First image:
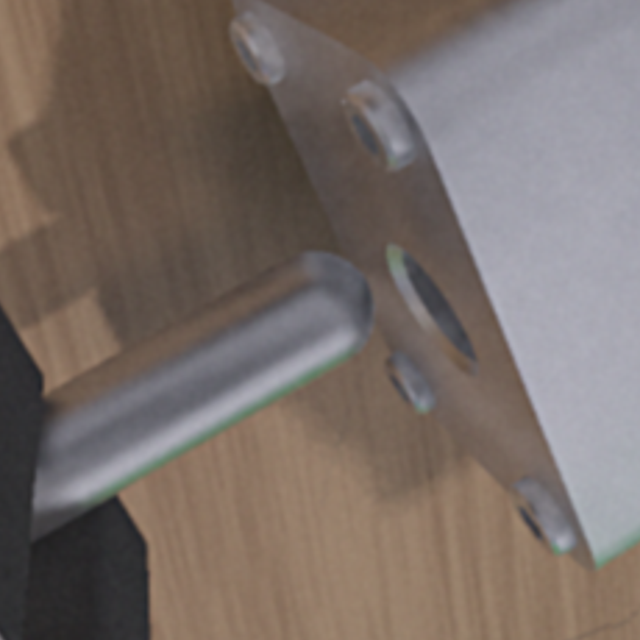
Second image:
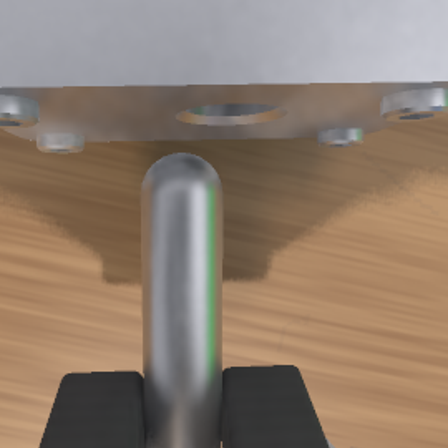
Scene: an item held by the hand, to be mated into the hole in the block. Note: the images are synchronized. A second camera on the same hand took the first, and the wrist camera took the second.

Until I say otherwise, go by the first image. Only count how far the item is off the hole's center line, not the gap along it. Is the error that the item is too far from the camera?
No
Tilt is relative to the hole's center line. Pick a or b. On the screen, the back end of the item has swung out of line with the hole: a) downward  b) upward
b
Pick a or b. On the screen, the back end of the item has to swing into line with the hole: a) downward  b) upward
a
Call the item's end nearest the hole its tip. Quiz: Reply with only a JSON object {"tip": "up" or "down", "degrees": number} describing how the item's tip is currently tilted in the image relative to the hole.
{"tip": "down", "degrees": 1.7}
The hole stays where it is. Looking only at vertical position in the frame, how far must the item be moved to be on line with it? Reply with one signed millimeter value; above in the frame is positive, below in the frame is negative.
-4.6 mm
